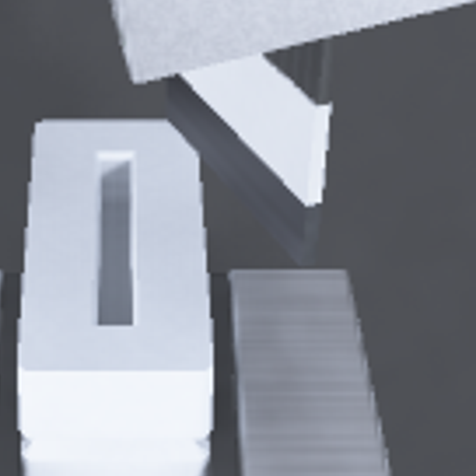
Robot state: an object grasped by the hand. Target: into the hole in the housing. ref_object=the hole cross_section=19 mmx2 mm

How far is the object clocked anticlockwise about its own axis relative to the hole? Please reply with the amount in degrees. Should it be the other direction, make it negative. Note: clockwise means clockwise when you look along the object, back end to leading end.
23

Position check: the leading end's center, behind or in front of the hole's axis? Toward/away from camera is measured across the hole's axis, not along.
in front

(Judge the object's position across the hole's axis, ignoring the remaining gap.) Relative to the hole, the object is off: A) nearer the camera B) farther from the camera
A

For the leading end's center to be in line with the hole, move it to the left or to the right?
left

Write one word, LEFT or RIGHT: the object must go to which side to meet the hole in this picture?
LEFT
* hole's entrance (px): (115, 232)
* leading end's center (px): (236, 186)
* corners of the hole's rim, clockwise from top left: (100, 154), (130, 154), (132, 322), (98, 322)
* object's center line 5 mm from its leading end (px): (240, 111)
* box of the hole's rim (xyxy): [98, 154, 132, 322]
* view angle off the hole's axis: 57°
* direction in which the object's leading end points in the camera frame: [0.00, 0.77, 0.63]
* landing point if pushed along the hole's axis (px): (232, 258)
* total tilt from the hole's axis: 0°
